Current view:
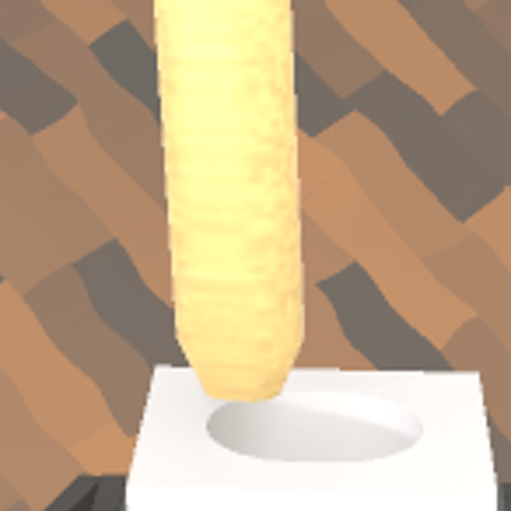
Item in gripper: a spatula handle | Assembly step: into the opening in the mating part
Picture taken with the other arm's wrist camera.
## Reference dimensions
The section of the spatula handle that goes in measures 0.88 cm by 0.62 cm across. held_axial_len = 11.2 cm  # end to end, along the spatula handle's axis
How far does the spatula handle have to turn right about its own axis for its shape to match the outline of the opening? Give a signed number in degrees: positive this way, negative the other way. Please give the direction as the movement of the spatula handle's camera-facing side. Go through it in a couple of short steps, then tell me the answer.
Across its leading end, its midline runs from [207, 388] to [279, 394]
Matched to the opening, that would run from [204, 392] to [282, 390]
So it's rolled about 19° left
Answer: 19
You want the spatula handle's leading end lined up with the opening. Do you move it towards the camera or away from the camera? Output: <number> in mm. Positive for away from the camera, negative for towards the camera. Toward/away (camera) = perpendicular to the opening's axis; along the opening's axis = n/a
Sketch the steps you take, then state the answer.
Leading end at [243, 391], opening at [314, 425]
Gap along the axis ≈ 1.3 mm
Pushed straight in, it lands at [243, 408]
Its miss has a component of 16.6 px away from the camera
Scale that way ≈ 5.76 px/mm
Offset = 16.6 / 5.76 = 2.9 mm
Answer: -2.9
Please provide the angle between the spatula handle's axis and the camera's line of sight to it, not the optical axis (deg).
70°
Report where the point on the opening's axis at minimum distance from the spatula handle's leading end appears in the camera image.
[315, 408]
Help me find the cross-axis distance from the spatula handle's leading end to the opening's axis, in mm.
5.6 mm
